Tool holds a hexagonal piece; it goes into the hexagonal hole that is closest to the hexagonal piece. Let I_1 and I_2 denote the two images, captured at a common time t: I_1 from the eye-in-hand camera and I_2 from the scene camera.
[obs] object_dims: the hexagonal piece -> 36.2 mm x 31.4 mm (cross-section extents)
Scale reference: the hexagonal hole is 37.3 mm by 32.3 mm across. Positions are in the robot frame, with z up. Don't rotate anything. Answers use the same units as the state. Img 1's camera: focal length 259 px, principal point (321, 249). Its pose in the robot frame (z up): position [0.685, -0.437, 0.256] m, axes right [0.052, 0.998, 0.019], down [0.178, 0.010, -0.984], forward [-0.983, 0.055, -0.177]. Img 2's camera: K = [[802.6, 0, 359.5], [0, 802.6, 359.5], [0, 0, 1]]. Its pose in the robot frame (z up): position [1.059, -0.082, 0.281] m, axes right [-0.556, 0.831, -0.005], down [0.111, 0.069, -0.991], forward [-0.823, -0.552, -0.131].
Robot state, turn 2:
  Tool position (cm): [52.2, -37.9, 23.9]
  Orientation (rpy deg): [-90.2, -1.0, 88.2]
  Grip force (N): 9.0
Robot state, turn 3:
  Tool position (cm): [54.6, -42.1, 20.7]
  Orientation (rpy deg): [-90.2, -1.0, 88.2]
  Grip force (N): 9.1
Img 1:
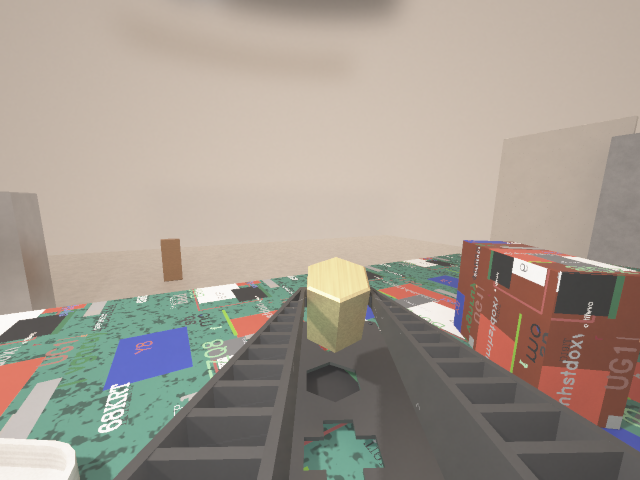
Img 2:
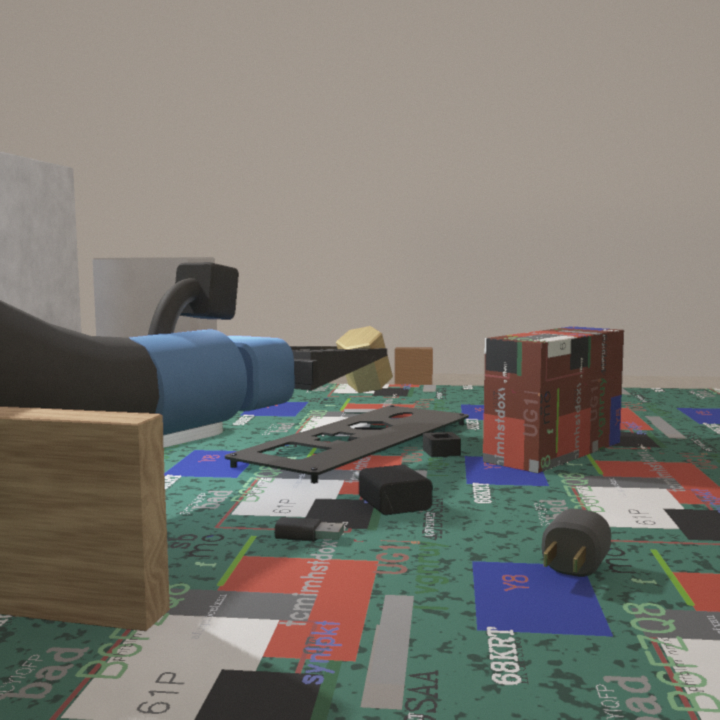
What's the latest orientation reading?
[-90.2, -1.0, 88.2]

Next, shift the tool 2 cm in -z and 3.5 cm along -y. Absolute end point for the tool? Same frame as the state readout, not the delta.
[54.6, -45.6, 18.7]

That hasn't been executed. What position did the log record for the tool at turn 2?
[52.2, -37.9, 23.9]
